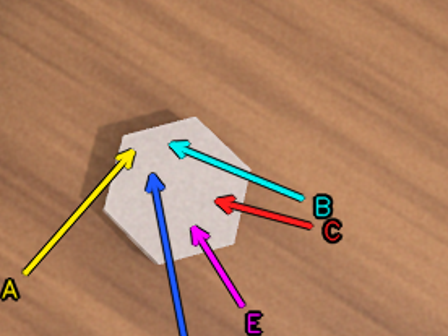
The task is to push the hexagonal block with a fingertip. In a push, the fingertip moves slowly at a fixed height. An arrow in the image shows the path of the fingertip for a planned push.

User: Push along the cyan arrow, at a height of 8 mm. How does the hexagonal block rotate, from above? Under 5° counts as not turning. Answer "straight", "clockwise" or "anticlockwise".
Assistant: anticlockwise

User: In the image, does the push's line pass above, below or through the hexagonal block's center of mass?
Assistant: Above it

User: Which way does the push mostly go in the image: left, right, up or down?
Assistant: left
